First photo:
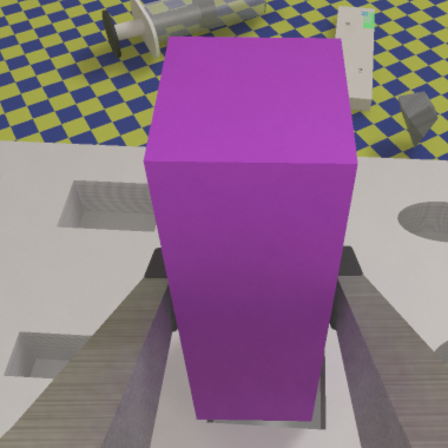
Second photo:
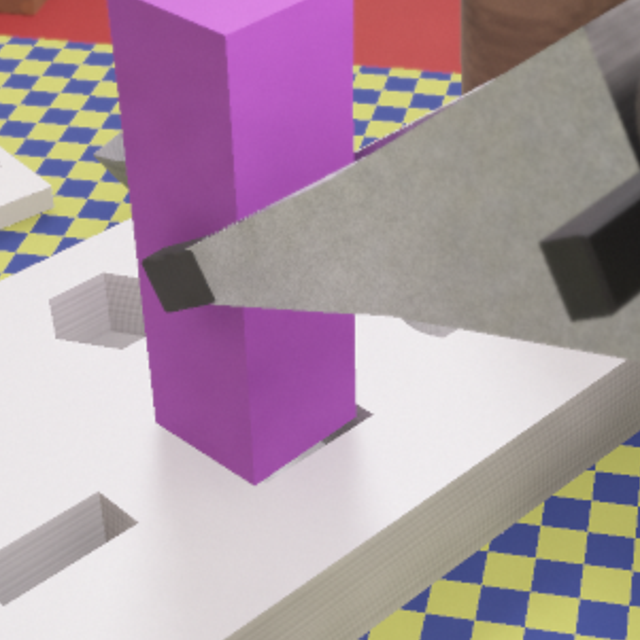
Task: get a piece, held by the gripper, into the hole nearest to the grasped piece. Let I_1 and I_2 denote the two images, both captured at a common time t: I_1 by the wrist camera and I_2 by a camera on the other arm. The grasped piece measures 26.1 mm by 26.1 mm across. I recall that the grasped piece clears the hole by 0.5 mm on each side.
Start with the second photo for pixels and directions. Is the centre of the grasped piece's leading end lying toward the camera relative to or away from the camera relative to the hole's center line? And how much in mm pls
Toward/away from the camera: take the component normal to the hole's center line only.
1.9 mm toward
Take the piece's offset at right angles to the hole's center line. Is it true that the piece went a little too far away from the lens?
No
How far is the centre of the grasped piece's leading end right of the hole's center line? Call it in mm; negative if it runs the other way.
-2.8
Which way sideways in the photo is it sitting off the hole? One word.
left
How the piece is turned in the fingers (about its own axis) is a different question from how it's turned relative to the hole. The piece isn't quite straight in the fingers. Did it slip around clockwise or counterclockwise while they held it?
It slipped around clockwise, 2 degrees.
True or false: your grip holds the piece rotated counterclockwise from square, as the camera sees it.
False
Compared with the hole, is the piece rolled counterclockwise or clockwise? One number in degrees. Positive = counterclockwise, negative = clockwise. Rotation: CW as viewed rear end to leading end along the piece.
3
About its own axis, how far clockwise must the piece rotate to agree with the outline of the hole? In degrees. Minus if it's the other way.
3
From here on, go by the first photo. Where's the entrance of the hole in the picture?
[269, 368]
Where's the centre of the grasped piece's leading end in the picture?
[255, 365]
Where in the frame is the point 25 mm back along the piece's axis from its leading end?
[254, 313]
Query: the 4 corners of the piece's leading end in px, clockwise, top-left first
[205, 315], [307, 317], [311, 421], [196, 419]
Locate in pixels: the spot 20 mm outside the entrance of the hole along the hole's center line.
[270, 328]
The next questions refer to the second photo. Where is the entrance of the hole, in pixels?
[271, 414]
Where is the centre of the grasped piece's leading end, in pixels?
[255, 419]
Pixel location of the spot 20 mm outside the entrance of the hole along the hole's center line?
[266, 327]
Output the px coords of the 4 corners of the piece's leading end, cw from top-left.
[155, 422], [256, 359], [356, 416], [254, 486]
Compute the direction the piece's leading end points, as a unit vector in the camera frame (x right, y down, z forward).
[0.01, 0.78, 0.63]
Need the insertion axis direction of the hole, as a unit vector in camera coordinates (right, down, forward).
[0.01, 0.78, 0.63]
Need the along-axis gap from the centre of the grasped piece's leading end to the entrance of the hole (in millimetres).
0.5
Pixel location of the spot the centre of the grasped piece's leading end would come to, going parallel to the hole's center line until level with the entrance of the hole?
[255, 422]
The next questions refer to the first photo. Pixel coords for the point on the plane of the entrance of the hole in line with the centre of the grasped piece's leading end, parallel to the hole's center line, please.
[255, 366]
